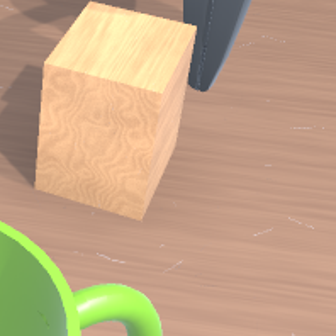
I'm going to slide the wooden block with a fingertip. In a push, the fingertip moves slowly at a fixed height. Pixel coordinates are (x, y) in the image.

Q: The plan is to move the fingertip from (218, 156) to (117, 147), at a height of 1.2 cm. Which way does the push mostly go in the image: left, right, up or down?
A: left

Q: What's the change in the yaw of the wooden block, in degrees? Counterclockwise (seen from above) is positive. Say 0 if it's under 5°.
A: 0
